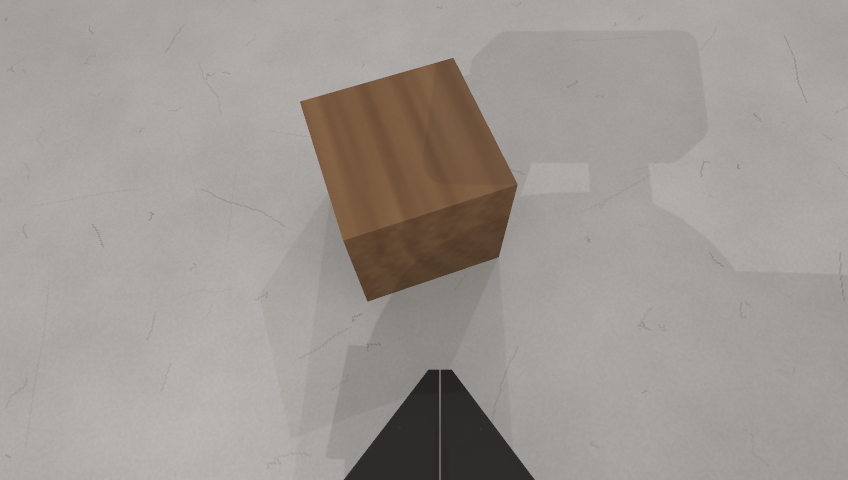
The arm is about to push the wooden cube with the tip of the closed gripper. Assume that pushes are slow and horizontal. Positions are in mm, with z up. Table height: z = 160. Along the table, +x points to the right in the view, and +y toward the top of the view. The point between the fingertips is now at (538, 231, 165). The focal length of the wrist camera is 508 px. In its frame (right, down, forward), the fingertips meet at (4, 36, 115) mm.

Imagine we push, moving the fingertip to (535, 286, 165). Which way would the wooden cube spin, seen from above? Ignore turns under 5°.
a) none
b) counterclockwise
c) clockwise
b

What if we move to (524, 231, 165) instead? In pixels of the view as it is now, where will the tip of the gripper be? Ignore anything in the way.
(380, 400)

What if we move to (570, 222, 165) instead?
(587, 444)
